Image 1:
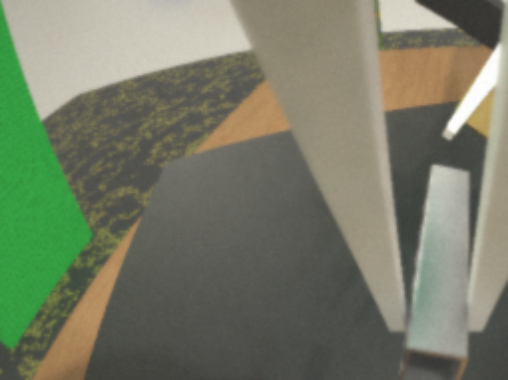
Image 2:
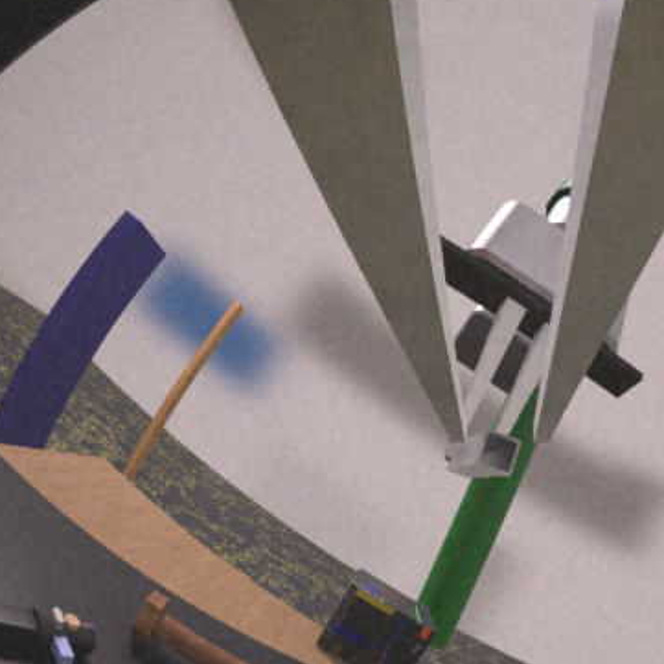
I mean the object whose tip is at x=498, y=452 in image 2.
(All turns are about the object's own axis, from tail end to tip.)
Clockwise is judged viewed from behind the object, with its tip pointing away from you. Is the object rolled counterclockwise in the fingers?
no
